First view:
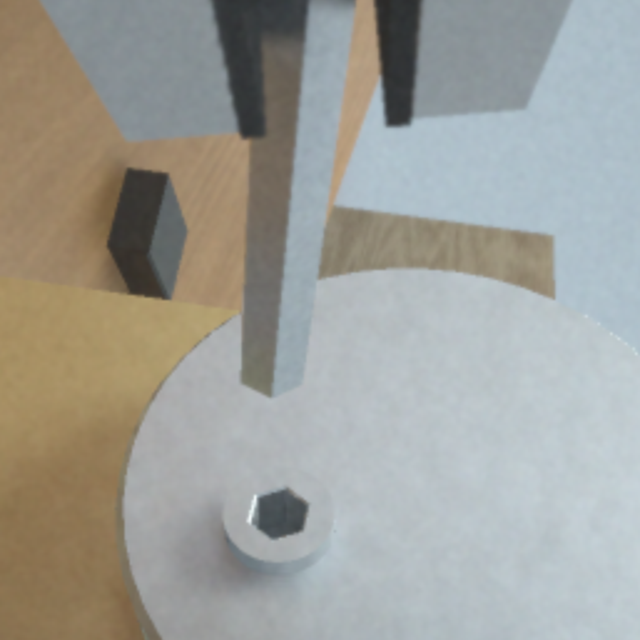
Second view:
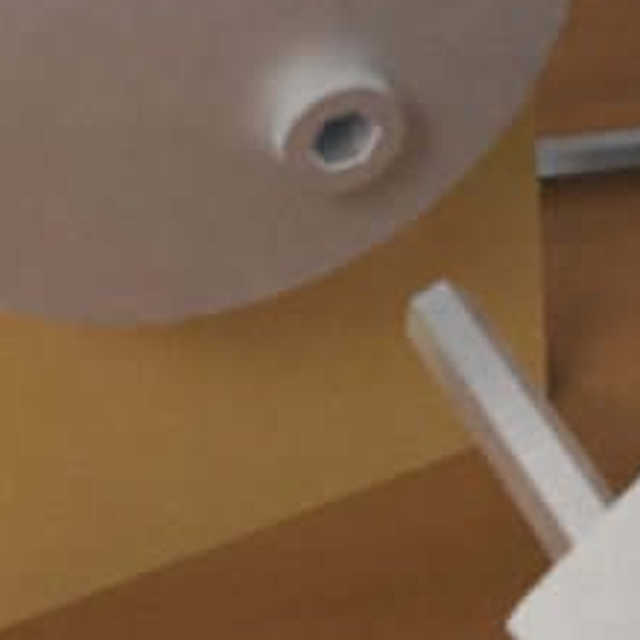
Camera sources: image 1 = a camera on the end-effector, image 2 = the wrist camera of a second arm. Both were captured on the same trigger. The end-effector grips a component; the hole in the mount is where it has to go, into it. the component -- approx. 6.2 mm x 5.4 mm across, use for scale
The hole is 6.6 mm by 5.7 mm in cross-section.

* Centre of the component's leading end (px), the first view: (271, 371)
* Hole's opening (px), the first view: (279, 512)
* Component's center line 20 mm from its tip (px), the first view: (286, 200)
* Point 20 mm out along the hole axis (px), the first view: (272, 398)
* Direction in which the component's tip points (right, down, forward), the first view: [-0.11, 0.48, 0.87]
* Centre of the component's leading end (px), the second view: (436, 309)
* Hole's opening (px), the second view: (344, 140)
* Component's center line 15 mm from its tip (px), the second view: (512, 420)
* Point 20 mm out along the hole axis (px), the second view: (420, 280)
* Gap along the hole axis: 23.7 mm
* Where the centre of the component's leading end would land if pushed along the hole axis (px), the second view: (344, 140)
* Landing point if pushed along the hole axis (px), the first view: (279, 512)
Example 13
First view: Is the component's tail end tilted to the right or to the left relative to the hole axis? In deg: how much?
5° right
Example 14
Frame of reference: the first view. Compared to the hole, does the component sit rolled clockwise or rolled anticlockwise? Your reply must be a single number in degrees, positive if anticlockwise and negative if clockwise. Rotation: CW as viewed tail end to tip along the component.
13
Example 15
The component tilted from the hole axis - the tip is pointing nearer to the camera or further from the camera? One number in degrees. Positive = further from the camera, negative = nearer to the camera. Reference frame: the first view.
4
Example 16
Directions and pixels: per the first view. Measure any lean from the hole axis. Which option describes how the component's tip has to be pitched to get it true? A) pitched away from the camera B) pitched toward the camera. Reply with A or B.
B
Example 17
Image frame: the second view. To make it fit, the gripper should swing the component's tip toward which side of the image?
Right
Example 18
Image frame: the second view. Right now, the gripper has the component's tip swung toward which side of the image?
Left
